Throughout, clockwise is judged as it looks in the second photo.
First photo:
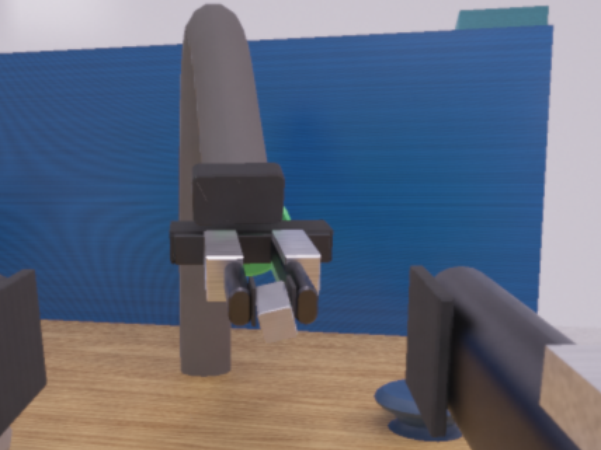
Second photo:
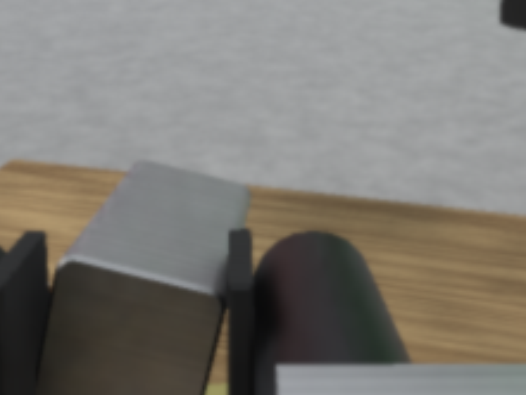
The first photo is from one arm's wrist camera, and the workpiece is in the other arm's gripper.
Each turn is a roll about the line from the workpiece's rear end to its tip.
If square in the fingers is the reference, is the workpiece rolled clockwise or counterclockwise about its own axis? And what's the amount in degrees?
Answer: 13.9 deg clockwise
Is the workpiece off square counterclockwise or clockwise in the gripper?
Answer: clockwise
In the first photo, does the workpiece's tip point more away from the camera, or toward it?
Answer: toward
